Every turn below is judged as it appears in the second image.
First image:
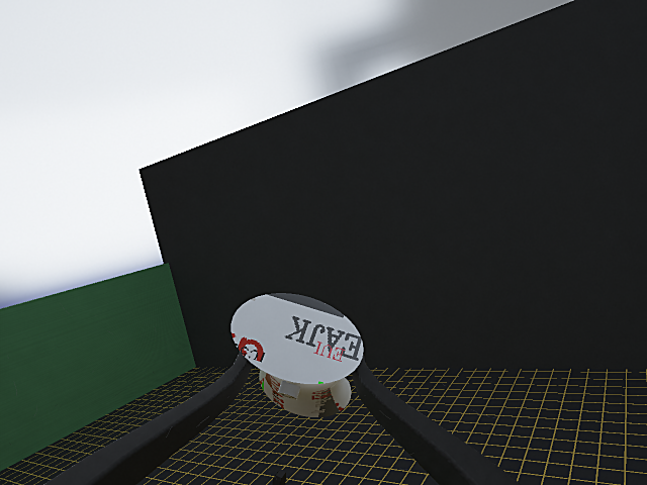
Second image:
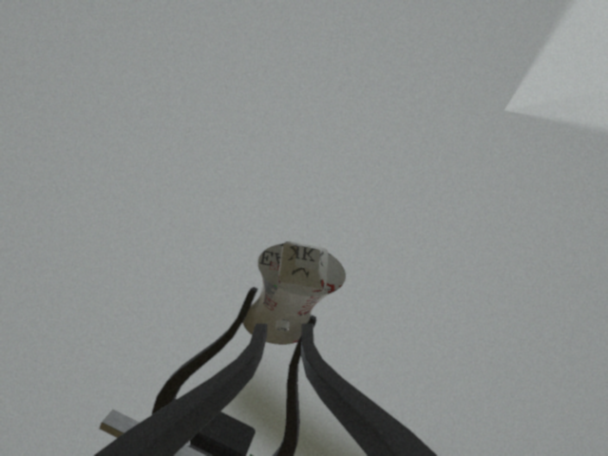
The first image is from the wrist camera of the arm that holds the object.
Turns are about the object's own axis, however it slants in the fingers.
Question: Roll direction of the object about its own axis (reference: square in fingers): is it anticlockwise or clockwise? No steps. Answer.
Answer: anticlockwise
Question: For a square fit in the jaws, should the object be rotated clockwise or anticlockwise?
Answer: clockwise
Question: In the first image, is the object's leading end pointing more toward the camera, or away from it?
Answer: away
